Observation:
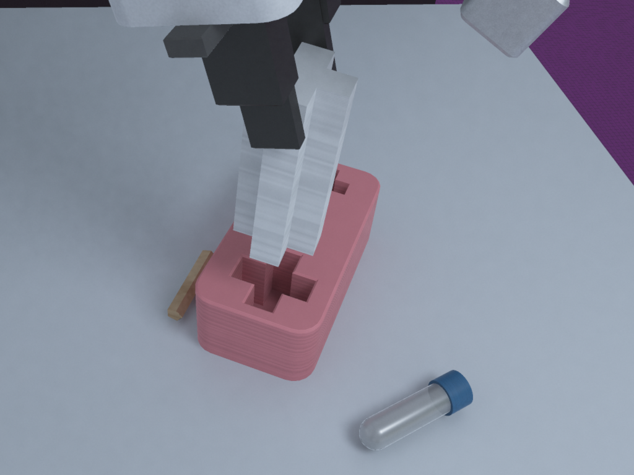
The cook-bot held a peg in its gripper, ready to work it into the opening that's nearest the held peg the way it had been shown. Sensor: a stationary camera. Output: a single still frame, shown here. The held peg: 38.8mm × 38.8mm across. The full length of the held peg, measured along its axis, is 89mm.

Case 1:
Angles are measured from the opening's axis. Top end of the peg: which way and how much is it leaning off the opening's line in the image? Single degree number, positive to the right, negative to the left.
3.3°
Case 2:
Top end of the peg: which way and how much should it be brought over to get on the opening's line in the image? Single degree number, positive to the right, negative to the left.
-3.3°
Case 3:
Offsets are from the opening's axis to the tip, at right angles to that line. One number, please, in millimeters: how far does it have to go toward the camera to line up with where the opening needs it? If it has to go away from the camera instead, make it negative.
+3.5 mm
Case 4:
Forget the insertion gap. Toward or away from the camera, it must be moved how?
Toward the camera
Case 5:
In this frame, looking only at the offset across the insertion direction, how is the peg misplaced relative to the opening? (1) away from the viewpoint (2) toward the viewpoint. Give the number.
1
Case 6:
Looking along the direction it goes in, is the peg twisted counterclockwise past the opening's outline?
Yes.
